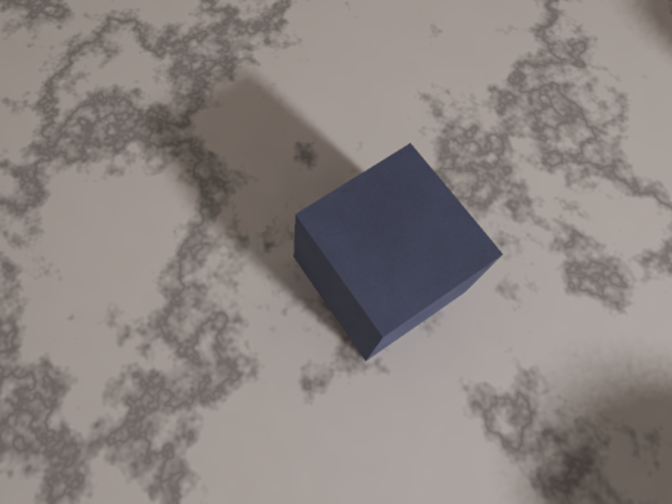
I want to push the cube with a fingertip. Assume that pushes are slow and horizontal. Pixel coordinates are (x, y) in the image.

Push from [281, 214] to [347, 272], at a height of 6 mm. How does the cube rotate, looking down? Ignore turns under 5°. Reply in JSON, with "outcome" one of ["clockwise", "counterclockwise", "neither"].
{"outcome": "counterclockwise"}
